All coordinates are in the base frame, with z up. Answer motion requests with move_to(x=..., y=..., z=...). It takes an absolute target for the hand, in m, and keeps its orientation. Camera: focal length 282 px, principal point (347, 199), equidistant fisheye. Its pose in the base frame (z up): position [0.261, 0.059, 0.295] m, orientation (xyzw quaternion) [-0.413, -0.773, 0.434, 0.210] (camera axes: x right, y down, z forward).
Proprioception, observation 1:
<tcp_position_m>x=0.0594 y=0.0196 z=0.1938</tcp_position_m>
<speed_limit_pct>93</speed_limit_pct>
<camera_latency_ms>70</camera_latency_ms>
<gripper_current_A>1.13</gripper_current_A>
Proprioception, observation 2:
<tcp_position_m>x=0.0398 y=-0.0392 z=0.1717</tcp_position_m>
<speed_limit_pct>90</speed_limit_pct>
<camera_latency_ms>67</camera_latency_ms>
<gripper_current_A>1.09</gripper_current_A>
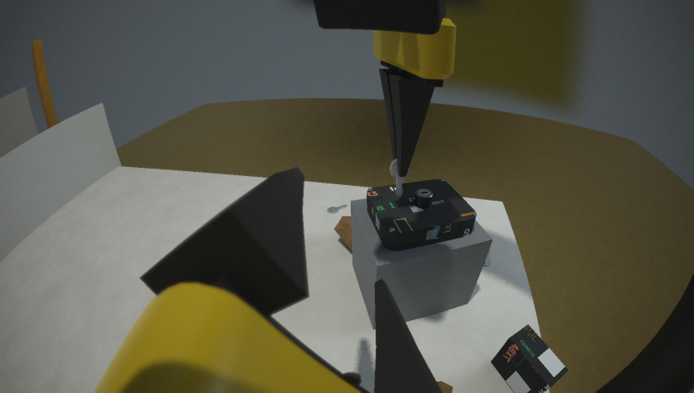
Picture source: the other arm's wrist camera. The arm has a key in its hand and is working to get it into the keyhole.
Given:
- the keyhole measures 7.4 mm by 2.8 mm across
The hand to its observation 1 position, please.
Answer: move_to(x=0.0594, y=0.0196, z=0.1938)
